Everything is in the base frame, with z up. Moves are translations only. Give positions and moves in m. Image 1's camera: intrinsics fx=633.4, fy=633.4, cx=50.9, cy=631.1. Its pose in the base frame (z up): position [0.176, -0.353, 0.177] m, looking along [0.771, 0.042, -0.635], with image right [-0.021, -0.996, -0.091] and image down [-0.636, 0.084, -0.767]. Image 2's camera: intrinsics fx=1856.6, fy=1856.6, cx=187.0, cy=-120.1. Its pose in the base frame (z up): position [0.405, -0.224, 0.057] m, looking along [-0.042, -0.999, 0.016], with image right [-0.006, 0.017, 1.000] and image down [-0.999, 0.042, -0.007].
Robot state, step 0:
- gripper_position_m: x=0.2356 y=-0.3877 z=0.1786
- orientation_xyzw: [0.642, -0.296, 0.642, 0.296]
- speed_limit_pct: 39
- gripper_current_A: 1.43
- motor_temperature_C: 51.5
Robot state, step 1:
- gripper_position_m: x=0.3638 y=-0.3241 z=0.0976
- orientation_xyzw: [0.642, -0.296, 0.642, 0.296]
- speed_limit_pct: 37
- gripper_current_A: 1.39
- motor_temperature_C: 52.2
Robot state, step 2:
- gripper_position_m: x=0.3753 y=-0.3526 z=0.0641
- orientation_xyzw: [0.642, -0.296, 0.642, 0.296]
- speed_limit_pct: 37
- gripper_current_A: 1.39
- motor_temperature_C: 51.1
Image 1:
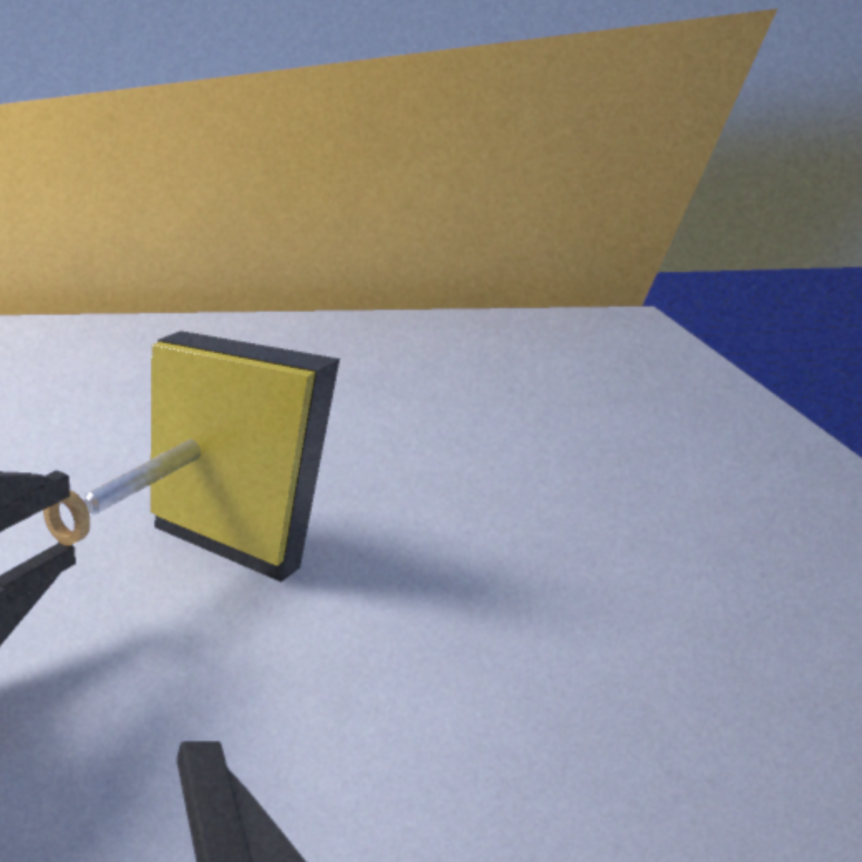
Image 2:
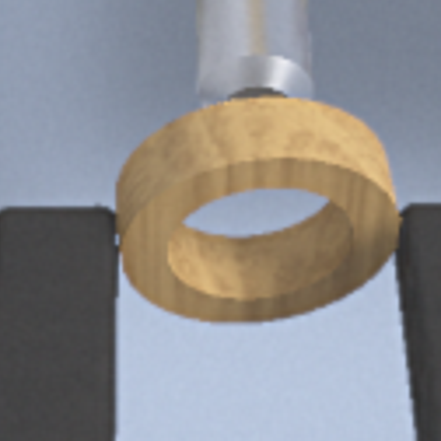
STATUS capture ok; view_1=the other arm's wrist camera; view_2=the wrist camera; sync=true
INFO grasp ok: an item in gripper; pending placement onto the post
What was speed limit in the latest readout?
37%

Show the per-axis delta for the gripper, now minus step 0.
x=0.1397 y=0.0351 z=-0.1145

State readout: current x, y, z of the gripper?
x=0.3753 y=-0.3526 z=0.0641
